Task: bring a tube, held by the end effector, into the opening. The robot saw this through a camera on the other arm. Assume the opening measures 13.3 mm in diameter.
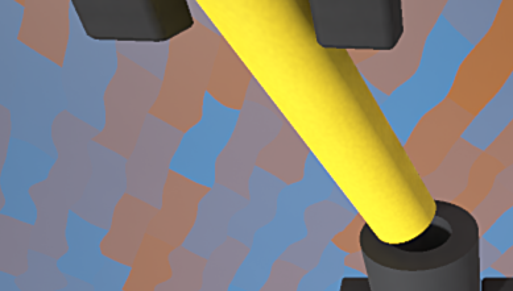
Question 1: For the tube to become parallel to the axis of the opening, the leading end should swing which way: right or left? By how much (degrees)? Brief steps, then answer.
Leading end at [405, 216]
30 mm back along its center line: [313, 80]
If it were straight, that would be at [379, 53]
The difference has a component of 68.9 px left
At about 6.8 px/mm, that's 68.9 / 6.8 = 10.1 mm
Its back end leans asin(10.1 / 30) = 20° that way, so its leading end points right
=> left, 20°
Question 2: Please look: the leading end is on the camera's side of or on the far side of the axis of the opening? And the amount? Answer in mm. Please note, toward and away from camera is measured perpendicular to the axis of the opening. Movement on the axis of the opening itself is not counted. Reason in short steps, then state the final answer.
Leading end at [405, 216], opening at [419, 232]
Gap along the axis ≈ 5.7 mm
Pushed straight in, it lands at [408, 240]
Its miss has a component of 6.6 px towards the camera
Scale that way ≈ 2.92 px/mm
Offset = 6.6 / 2.92 = 2.3 mm
=> camera's side, 2.3 mm
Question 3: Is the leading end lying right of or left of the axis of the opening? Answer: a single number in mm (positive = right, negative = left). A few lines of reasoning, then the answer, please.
Leading end at [405, 216], opening at [419, 232]
Gap along the axis ≈ 5.7 mm
Pushed straight in, it lands at [408, 240]
Its miss has a component of 11.9 px left
Scale that way ≈ 4.91 px/mm
Offset = 11.9 / 4.91 = 2.4 mm
=> -2.4
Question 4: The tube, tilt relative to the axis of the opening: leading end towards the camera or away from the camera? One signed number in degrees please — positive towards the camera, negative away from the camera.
-7
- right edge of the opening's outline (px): [451, 228]
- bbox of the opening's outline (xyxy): [387, 214, 451, 252]
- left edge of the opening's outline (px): [387, 236]
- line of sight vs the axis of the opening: 54°
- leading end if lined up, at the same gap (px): [416, 209]
